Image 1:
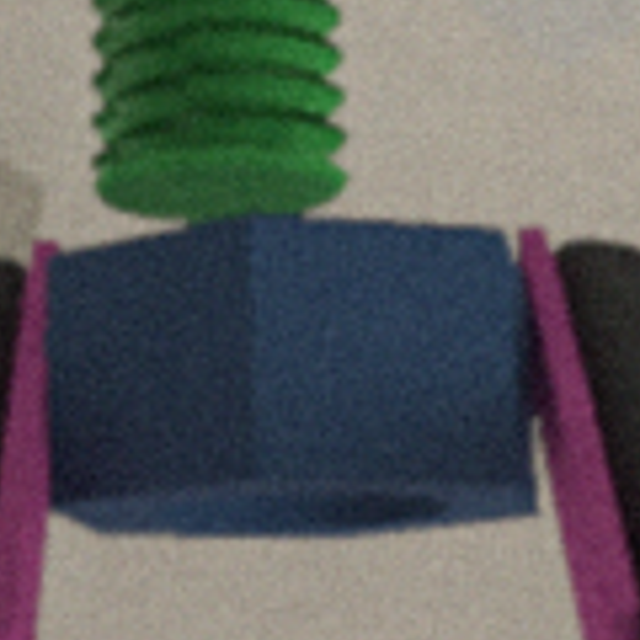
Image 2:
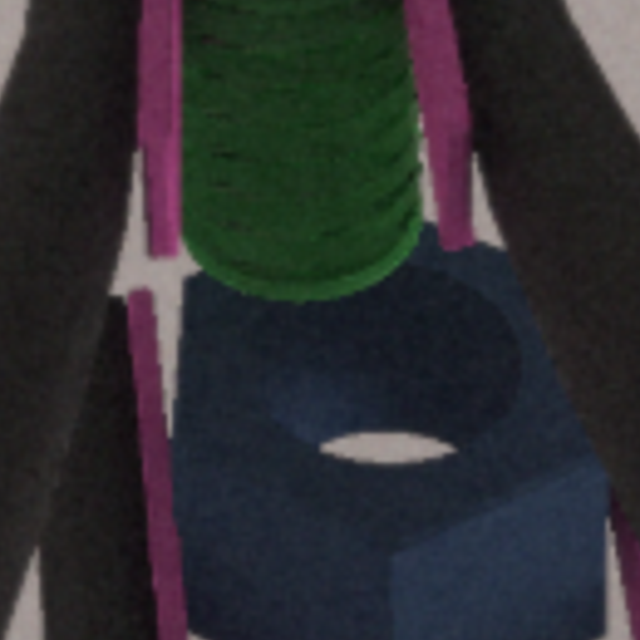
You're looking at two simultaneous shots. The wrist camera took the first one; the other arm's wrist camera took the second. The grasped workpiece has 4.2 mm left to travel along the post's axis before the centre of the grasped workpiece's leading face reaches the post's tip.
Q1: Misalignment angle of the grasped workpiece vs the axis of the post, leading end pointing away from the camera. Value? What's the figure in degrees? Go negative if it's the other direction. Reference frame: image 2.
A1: 0

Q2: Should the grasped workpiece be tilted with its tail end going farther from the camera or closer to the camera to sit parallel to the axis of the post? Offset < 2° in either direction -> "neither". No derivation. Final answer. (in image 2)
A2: neither

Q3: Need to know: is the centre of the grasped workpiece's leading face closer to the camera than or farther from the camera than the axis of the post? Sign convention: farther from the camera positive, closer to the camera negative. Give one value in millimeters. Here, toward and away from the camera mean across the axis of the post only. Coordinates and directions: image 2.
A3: -4.1

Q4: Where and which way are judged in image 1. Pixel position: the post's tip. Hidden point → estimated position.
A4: (220, 195)

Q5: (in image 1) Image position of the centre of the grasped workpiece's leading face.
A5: (292, 265)

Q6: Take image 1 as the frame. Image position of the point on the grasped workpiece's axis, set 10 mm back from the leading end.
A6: (299, 507)

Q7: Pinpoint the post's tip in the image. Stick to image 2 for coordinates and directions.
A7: (299, 221)

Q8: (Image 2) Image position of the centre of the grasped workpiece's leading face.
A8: (383, 356)

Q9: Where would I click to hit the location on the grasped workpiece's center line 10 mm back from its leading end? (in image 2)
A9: (389, 530)

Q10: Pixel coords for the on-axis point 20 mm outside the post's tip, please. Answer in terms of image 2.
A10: (315, 560)

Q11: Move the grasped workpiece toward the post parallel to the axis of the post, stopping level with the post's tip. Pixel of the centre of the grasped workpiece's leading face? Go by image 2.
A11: (381, 280)

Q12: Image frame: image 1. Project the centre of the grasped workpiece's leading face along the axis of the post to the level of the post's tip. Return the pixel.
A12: (289, 169)
